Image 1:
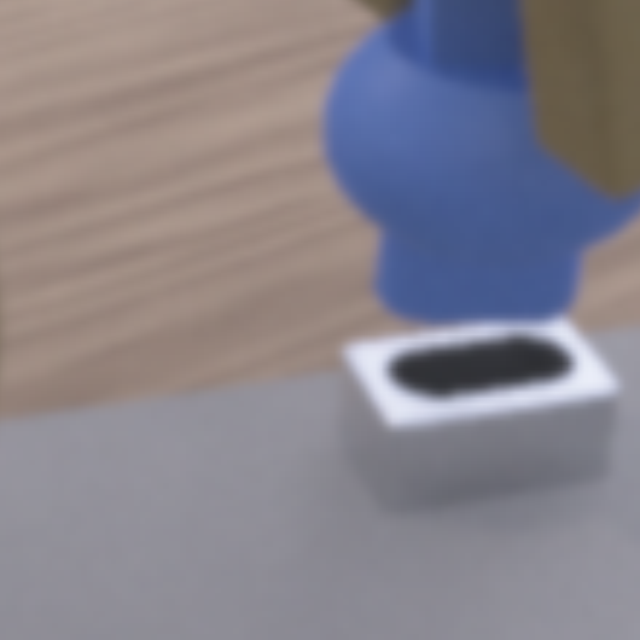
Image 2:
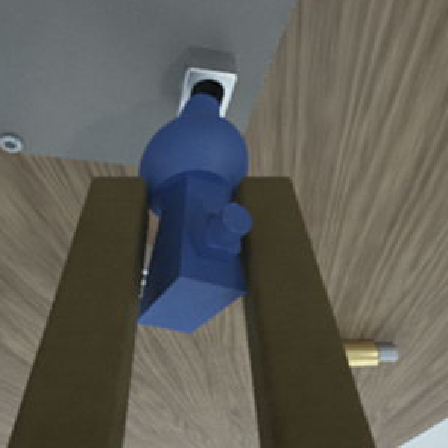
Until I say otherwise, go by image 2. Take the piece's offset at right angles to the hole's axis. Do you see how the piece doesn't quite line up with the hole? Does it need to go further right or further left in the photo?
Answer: It needs to go further right.

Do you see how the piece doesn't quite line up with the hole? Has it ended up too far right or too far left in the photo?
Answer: It's ended up too far left.

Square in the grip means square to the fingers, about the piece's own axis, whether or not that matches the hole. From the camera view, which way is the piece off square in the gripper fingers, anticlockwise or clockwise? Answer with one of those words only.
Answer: clockwise

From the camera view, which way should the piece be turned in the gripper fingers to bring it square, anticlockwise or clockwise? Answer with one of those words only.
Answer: anticlockwise

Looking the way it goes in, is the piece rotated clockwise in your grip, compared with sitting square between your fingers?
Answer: Yes

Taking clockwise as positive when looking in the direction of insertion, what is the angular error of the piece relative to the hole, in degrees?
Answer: 13°

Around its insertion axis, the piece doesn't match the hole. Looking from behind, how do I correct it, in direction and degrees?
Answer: Counter-clockwise by 13°

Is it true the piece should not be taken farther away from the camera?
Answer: No

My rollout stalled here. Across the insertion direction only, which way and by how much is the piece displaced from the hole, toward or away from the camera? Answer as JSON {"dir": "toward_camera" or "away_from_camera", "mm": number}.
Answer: {"dir": "toward_camera", "mm": 3.7}

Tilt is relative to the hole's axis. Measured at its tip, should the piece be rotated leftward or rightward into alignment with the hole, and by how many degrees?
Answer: Leftward, 3°

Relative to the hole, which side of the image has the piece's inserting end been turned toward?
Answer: Right

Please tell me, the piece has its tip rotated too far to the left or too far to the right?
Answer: Too far to the right.
